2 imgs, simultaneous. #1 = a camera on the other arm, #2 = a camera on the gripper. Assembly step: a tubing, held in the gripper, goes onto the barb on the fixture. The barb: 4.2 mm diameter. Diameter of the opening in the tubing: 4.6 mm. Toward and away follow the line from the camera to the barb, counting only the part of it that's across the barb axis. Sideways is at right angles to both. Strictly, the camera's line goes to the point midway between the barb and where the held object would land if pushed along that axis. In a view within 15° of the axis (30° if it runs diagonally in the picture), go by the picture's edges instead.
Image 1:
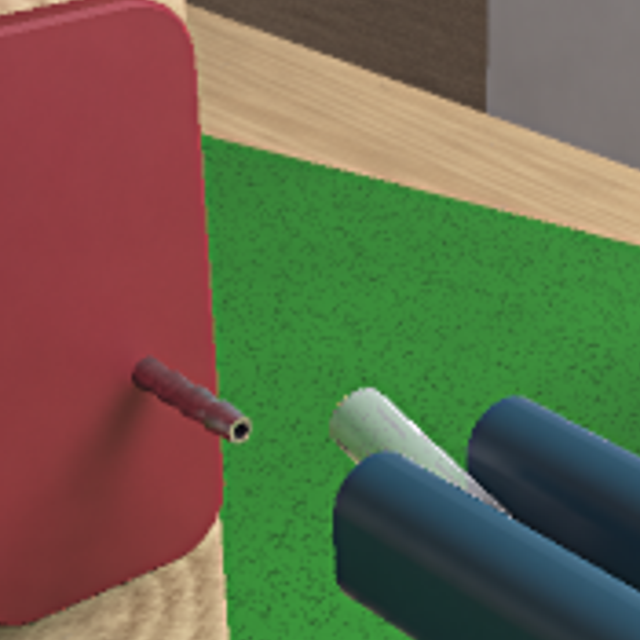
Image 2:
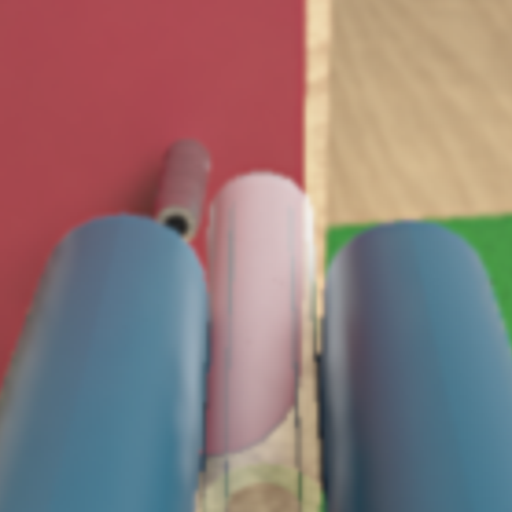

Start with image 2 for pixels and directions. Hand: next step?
Swing the tubing's back end 2.2° left and 16.5° towards the camera, pivoting on its leading end. Move the tubing 6 mm left and 6 mm away from the camera. Then guide it straight on.
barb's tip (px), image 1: [240, 430]
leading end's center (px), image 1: [353, 413]
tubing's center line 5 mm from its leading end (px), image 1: [380, 439]
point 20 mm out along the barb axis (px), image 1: [347, 496]
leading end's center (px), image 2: [260, 214]
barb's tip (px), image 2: [176, 226]
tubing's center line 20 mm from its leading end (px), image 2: [262, 386]
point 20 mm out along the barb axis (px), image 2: [162, 311]
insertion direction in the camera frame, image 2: [0.04, -0.19, 0.98]
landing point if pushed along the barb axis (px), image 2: [261, 167]
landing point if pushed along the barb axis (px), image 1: [285, 375]
